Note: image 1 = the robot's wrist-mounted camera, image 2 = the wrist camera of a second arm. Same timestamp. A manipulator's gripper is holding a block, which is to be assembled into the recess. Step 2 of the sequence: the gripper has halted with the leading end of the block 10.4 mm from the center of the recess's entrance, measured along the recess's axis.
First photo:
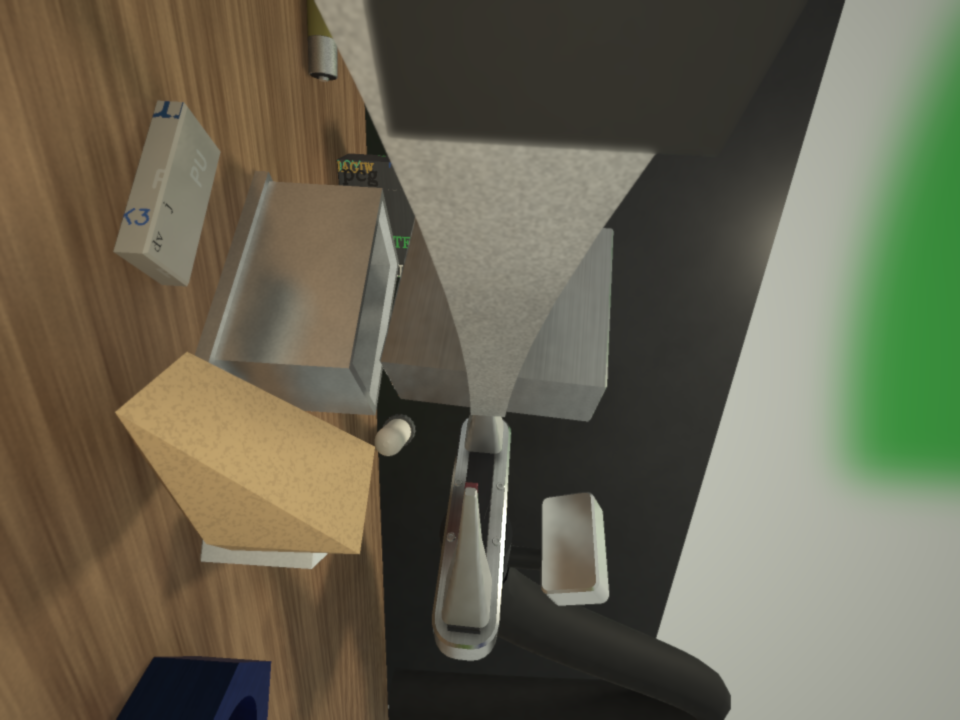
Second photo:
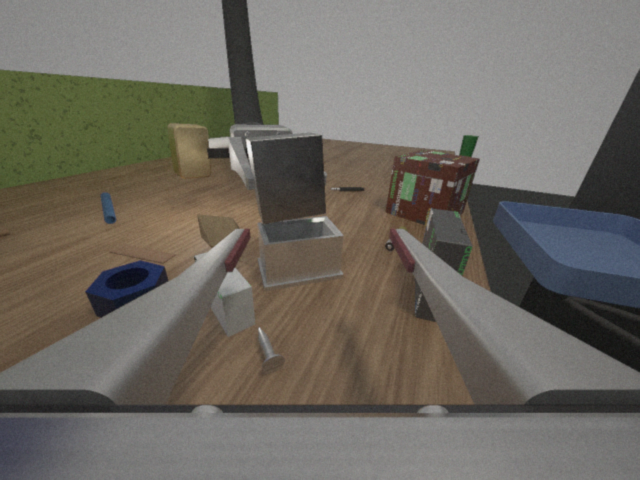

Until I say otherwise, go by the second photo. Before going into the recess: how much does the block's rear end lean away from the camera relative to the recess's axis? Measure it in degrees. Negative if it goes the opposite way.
2
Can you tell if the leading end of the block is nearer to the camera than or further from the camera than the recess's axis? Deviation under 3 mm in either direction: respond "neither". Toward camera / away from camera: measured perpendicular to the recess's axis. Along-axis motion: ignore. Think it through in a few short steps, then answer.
The second photo: leading end at (291, 213), recess at (299, 228)
The first photo: leading end at (407, 307), recess at (378, 305)
Let g be the gap along the axis, d the offset away from the second photo's camera, and s the offset to the right in the second photo
s ≈ -5.8 mm
In the second photo it looks 12.0 mm out along the axis: 0.9 g + 0.43 d + 0.01 s = 12.0
In the first photo it looks -0.1 mm across the axis (down is positive): -0.69 d - 0.72 s = -0.1
Solving: g = 10.4 mm, d = 6.2 mm
So: further
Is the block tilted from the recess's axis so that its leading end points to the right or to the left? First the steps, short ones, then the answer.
Leading end at (291, 213)
50 mm back along its center line: (284, 146)
If it were straight, that would be at (290, 147)
The difference has a component of 6.7 px to the left
At about 1.43 px/mm, that's 6.7 / 1.43 = 4.7 mm
Its rear end leans asin(4.7 / 50) = 5° that way, so its leading end points to the right
So: right
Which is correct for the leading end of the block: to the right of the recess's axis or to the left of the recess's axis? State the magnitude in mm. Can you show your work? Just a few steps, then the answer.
Leading end at (291, 213), recess at (299, 228)
Gap along the axis ≈ 10.4 mm
Pushed straight in, it lands at (291, 225)
Its miss has a component of 7.3 px to the left
Scale that way ≈ 1.26 px/mm
Offset = 7.3 / 1.26 = 5.8 mm
So: 5.8 mm left
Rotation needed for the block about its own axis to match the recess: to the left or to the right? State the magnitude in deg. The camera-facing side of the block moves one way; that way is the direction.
0°
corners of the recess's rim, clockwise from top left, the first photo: (382, 209), (395, 265), (374, 397), (355, 359)
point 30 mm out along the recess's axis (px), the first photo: (473, 311)
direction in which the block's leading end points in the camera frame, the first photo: [-0.99, -0.11, 0.10]
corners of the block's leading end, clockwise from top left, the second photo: (259, 213), (315, 204), (325, 213), (263, 224)
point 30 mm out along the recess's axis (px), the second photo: (299, 192)
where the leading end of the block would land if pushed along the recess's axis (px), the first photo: (372, 304)
